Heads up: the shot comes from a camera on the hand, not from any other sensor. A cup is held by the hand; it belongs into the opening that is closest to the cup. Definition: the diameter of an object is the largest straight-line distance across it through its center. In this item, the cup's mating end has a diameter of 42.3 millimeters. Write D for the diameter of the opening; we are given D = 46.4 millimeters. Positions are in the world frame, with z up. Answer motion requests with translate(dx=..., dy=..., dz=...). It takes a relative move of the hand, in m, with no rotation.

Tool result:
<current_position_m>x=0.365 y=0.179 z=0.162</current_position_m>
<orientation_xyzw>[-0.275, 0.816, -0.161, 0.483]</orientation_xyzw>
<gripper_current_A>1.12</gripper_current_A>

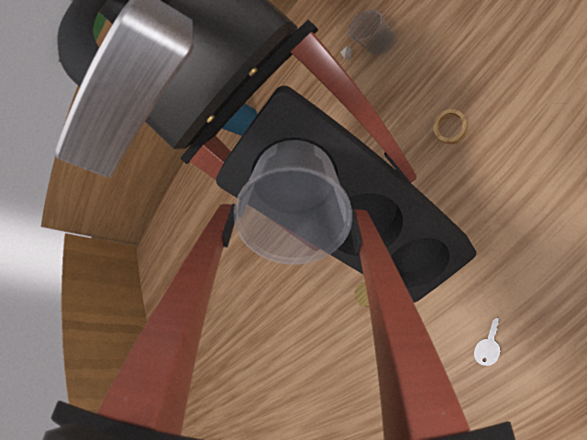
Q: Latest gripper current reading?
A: 1.12 A

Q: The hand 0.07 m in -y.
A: translate(dx=0.000, dy=-0.070, dz=0.000)
